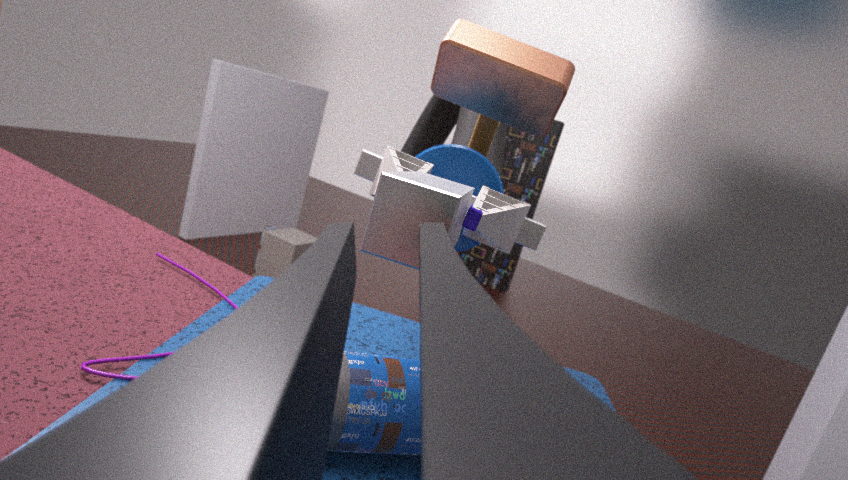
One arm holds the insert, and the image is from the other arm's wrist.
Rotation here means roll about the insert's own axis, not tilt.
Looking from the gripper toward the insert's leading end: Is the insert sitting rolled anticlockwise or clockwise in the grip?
Clockwise
